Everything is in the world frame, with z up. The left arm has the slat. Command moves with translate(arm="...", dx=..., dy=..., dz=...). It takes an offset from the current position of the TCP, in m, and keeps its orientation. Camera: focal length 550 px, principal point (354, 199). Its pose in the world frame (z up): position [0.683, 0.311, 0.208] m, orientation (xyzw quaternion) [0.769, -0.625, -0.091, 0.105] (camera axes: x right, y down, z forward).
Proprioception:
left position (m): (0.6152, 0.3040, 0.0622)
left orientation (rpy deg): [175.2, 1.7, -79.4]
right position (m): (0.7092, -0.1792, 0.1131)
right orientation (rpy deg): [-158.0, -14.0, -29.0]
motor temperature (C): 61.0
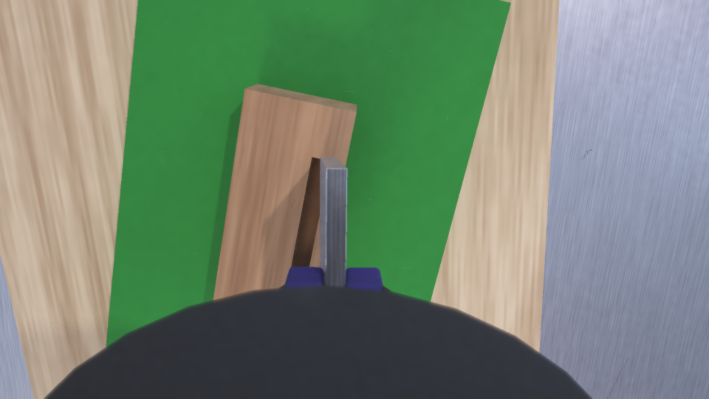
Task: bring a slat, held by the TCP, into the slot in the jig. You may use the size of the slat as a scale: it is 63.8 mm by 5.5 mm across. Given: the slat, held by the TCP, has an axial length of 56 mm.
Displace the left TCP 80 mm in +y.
translate(arm="left", dx=0.0000, dy=0.0800, dz=0.0000)
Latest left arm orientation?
[175.2, 1.7, -79.4]
